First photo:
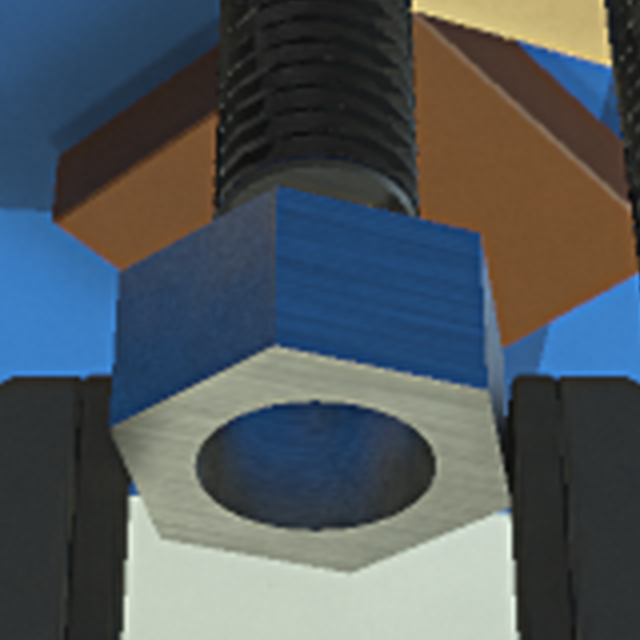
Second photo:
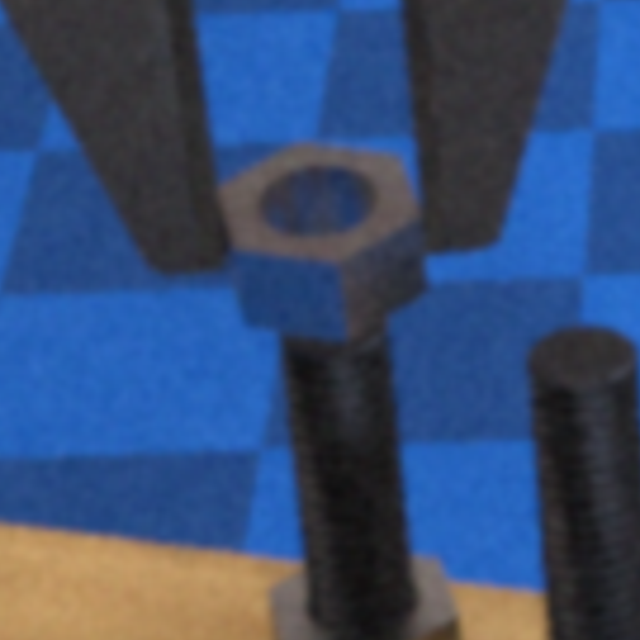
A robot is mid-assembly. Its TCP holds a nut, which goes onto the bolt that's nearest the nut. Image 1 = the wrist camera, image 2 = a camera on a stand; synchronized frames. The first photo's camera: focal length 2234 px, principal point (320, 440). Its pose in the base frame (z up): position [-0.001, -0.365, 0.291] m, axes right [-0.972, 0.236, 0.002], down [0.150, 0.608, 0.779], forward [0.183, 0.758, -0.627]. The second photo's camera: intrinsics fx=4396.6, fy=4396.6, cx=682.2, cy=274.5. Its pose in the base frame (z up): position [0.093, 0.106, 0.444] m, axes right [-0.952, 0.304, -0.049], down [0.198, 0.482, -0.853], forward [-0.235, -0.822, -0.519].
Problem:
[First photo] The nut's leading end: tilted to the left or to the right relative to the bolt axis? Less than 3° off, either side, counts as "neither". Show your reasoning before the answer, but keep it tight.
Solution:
Leading end at (315, 310)
10 mm back along its center line: (315, 465)
If it were straight, that would be at (316, 454)
The difference has a component of 0.4 px to the left
At about 19.32 px/mm, that's 0.4 / 19.32 = 0.0 mm
Its back end leans asin(0.0 / 10) = 0° that way
So: neither
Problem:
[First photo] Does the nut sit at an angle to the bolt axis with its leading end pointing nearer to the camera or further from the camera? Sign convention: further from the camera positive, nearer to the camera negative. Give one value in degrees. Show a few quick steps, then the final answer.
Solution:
If it were straight, the nut would be seen about 48° from end-on
It's seen about 53° from end-on
Its back end leans 53 - 48 = 5° further from the camera, so its leading end points nearer to the camera
So: -5
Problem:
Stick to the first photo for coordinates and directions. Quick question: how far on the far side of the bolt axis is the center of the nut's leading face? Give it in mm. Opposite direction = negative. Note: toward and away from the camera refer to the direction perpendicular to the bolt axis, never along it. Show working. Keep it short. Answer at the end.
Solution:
The first photo: leading end at (315, 310), bolt at (316, 237)
The second photo: leading end at (327, 281), bolt at (332, 325)
Let g be the gap along the axis, d the offset away from the first photo's camera, and s the offset to the right in the first photo
s ≈ 0.0 mm
In the first photo it looks 4.0 mm out along the axis: 0.72 g + 0.69 d = 4.0
In the second photo it looks 4.6 mm out along the axis: 0.85 g - 0.52 d - 0.03 s = 4.6
Solving: g = 5.5 mm, d = 0.1 mm
So: 0.1
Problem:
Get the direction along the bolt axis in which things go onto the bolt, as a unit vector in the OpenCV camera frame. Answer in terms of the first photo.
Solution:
[0.00, -0.78, 0.63]
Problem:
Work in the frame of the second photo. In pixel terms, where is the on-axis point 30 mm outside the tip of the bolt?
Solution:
(305, 71)
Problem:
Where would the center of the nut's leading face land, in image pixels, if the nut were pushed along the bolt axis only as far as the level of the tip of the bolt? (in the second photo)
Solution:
(332, 325)
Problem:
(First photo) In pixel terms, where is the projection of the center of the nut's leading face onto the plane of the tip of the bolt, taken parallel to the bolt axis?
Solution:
(315, 238)
